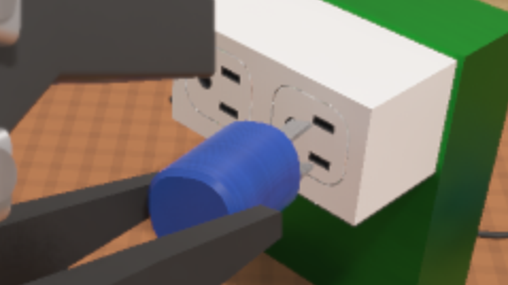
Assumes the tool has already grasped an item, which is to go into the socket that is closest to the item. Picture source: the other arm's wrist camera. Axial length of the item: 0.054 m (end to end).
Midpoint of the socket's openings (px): (308, 135)
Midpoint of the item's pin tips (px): (286, 141)
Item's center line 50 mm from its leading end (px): (198, 212)
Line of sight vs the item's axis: 34 deg
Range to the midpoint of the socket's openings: 30.0 cm
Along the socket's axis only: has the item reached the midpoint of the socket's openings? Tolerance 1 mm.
No
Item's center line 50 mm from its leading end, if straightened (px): (157, 213)
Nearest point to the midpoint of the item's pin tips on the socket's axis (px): (285, 148)
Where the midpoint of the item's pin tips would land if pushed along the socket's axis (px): (309, 129)
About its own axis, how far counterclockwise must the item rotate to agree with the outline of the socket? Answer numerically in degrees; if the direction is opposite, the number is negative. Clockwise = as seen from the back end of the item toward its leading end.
-13
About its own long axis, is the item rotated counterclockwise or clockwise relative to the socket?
Counterclockwise
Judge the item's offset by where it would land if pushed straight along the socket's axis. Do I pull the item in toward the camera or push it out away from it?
Push it out away from the camera, 1.9 mm.
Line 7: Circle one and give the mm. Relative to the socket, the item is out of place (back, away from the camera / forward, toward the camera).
Forward, toward the camera, 1.9 mm
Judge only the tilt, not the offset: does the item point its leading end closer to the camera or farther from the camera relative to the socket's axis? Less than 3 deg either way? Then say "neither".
Farther
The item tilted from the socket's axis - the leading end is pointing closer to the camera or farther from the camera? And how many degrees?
Farther, 16 deg
